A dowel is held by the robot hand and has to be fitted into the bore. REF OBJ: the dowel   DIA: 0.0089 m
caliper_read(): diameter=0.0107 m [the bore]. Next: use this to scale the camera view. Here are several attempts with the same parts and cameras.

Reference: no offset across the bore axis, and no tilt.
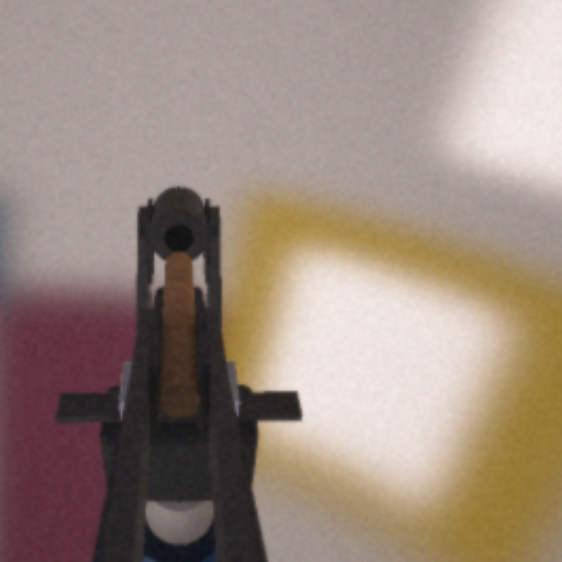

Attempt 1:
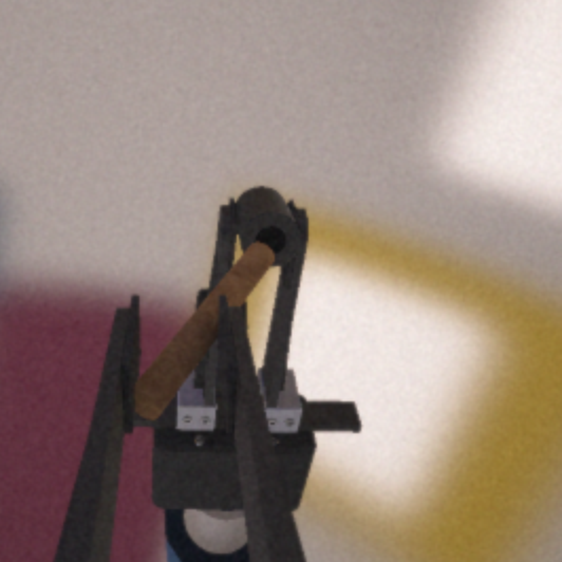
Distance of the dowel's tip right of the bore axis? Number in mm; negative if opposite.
-4.3
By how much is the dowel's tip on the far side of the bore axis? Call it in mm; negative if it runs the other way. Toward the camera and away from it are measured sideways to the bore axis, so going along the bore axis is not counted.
-5.1
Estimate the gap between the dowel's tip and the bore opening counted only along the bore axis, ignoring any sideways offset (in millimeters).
17.3 mm

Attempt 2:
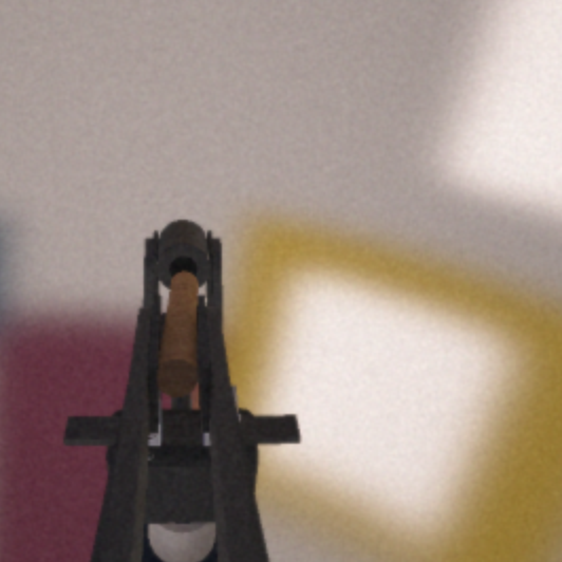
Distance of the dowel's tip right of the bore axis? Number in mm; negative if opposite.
0.3
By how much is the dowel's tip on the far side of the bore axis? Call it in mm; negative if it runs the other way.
-8.6
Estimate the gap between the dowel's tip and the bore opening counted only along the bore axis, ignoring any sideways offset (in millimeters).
30.2 mm

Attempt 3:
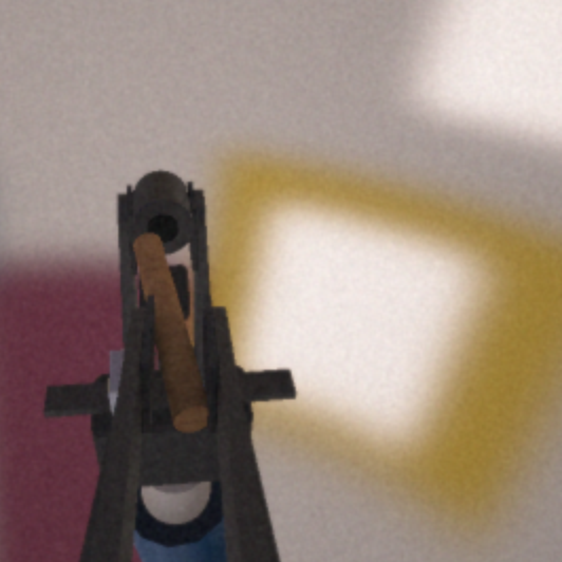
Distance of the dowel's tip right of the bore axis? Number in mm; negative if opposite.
-5.2
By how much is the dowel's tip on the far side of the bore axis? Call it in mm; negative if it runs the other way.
-0.3
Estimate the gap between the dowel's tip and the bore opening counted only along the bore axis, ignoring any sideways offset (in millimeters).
11.0 mm

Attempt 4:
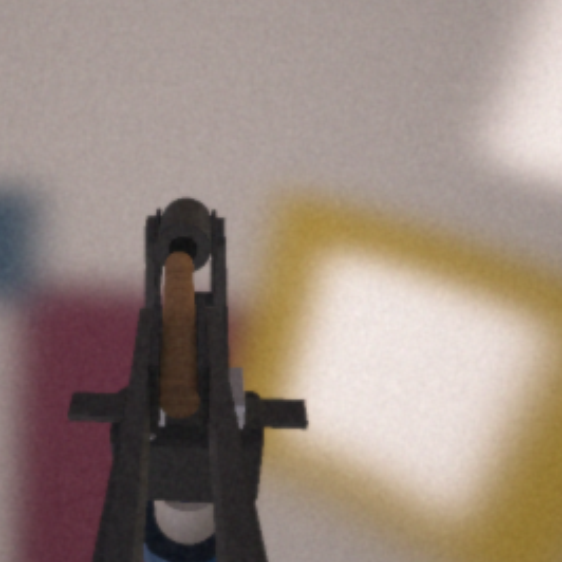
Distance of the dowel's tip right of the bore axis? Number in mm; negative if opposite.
-0.8
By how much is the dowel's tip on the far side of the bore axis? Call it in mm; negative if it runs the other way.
-6.6
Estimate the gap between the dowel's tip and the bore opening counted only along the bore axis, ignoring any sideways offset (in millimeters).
25.0 mm

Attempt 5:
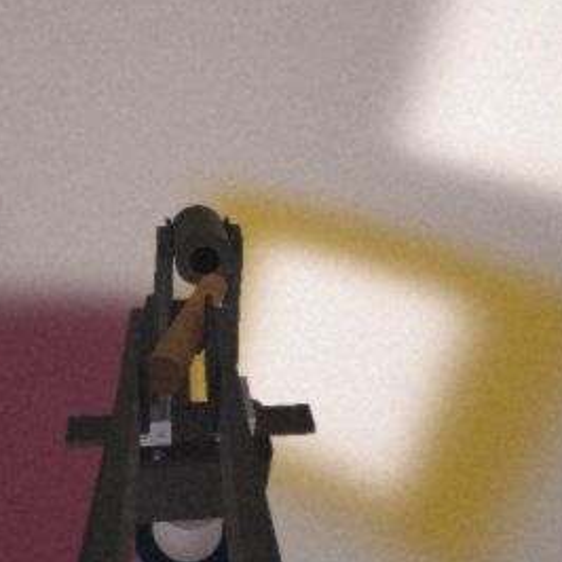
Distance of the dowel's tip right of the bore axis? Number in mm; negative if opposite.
0.8
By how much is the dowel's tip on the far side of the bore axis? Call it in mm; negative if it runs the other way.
2.4
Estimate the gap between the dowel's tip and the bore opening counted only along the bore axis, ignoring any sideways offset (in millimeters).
14.2 mm

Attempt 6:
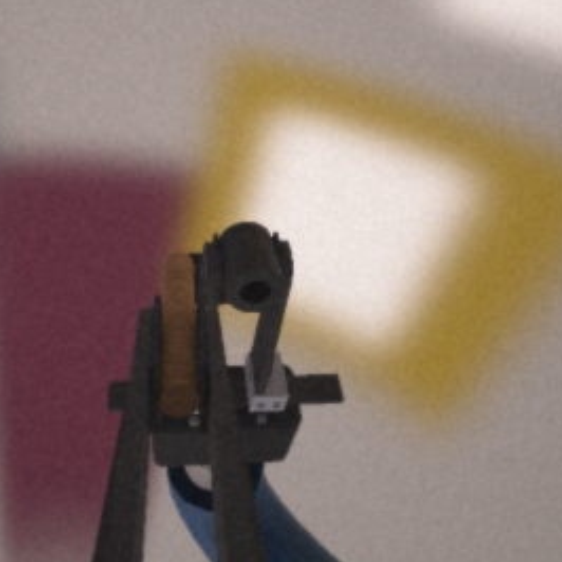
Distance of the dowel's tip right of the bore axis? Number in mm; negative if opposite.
-23.7
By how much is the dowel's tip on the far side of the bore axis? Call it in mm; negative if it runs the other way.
-18.4
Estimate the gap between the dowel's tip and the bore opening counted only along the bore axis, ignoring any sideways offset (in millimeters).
1.2 mm

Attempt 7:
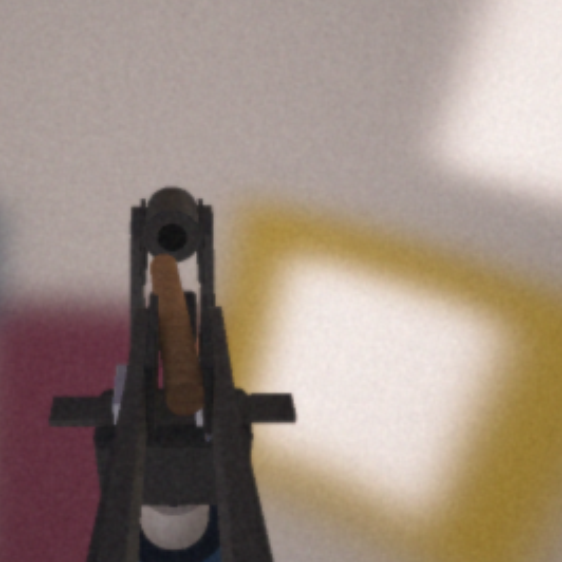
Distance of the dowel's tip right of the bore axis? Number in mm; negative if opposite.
-2.8
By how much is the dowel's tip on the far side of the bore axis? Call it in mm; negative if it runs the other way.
1.2
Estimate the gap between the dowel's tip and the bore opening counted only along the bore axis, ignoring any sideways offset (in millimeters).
20.7 mm
